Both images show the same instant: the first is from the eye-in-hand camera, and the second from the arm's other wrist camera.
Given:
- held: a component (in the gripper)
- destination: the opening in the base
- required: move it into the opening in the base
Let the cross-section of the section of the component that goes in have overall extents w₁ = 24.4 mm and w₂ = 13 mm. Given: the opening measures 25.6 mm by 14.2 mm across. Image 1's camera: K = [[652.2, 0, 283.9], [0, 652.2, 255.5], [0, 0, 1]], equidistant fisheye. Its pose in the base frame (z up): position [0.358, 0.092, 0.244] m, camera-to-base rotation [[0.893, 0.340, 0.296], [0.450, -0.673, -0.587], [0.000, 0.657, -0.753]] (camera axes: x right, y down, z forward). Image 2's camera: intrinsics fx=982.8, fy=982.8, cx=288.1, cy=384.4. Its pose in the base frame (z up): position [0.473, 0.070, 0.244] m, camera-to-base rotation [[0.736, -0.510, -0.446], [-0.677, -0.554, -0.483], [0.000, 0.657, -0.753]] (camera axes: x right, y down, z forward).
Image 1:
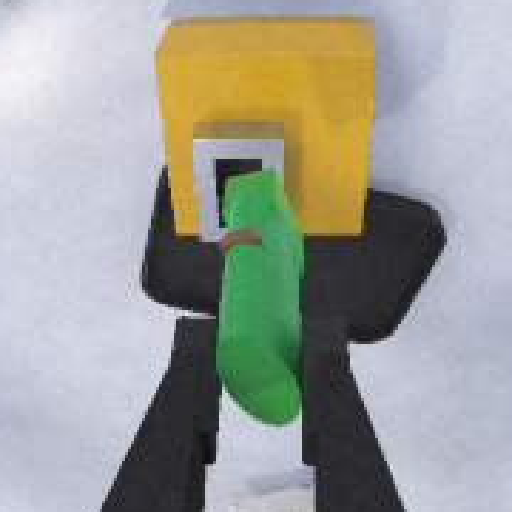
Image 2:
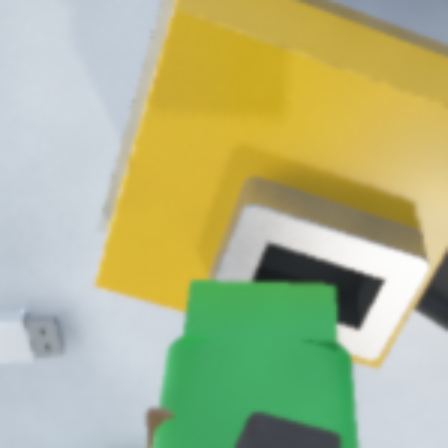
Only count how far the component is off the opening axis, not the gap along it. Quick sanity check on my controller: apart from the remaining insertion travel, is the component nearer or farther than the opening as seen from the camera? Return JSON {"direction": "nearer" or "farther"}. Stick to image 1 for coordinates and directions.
{"direction": "nearer"}

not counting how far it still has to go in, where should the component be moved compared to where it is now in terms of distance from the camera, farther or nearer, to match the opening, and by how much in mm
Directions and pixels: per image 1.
farther, 14.9 mm
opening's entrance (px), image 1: (239, 194)

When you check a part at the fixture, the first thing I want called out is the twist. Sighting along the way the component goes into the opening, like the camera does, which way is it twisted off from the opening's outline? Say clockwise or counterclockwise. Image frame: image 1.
counterclockwise
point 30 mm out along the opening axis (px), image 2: (318, 385)

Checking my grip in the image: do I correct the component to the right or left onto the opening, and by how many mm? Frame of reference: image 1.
Left, 7.7 mm

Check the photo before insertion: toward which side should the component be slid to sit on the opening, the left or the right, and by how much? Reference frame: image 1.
The left, 7.7 mm

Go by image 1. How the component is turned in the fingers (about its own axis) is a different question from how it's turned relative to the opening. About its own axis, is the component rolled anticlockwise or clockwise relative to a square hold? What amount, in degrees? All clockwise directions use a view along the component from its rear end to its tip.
17 degrees anticlockwise

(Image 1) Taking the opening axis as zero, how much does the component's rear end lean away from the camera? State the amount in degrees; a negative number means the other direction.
0
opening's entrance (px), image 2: (315, 287)
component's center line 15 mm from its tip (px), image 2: (259, 367)
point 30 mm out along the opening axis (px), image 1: (233, 259)
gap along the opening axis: 25.7 mm
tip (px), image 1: (266, 207)
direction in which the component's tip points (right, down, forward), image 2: [0.00, -0.66, 0.75]
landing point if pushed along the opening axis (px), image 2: (264, 231)
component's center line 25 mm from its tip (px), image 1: (263, 272)

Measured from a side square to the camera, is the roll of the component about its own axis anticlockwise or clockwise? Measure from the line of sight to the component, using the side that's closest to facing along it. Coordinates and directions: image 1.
anticlockwise
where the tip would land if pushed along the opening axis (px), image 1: (268, 155)

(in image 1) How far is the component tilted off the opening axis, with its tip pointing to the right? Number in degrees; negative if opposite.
0
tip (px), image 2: (261, 311)

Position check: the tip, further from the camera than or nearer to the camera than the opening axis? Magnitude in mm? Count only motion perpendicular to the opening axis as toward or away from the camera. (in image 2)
13.4 mm nearer

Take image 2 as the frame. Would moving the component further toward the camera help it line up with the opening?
No
